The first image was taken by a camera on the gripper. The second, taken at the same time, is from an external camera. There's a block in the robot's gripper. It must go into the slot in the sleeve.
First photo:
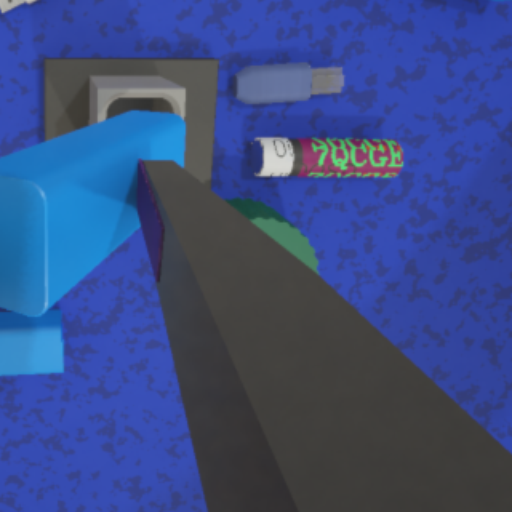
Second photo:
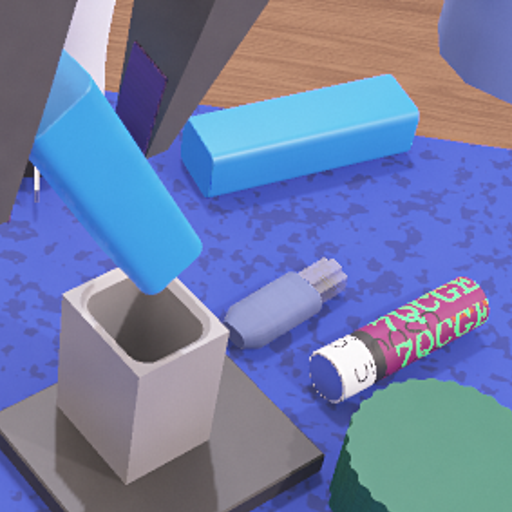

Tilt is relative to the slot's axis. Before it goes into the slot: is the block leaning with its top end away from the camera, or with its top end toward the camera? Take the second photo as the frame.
toward

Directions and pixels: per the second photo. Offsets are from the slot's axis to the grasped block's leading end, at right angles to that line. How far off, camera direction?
0.9 mm too far from the camera.

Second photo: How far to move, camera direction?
0.9 mm toward the camera.

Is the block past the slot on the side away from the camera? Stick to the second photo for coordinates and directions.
Yes

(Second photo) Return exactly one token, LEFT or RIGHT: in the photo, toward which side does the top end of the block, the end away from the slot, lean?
LEFT
